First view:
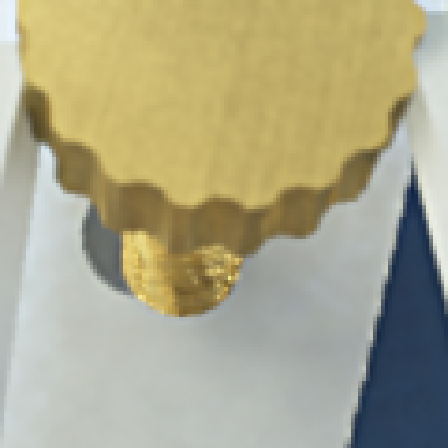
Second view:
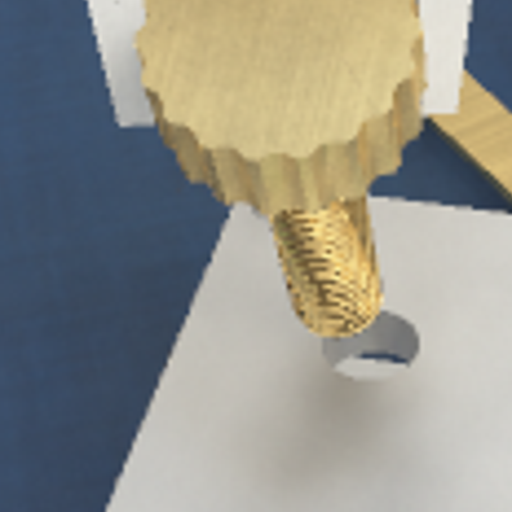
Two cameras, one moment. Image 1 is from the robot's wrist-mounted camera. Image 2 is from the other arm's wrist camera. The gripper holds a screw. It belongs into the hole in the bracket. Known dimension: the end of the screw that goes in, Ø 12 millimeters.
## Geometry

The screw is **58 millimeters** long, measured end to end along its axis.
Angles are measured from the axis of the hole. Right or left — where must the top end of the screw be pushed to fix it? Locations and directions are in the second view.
It must be pushed to the right.

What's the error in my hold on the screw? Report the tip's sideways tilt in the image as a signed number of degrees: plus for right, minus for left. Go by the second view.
3.4°

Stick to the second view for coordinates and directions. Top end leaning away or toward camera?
toward

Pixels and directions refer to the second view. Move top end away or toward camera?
away

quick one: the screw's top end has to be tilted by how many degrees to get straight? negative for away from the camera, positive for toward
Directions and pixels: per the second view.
-19.7°

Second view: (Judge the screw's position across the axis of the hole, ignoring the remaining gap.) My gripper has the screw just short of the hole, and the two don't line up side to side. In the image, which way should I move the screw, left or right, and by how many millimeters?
Right, 3.8 mm

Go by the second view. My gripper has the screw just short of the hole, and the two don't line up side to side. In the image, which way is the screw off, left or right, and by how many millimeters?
Left, 3.8 mm

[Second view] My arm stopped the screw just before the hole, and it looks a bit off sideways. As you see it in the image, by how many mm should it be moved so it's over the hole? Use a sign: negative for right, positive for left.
-3.8 mm

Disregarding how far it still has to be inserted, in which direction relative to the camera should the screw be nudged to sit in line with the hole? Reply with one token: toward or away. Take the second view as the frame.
toward

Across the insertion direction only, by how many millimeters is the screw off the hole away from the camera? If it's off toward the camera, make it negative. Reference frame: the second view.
+2.7 mm

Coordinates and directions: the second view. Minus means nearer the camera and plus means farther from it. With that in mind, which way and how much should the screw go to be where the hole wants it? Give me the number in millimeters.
-2.7 mm
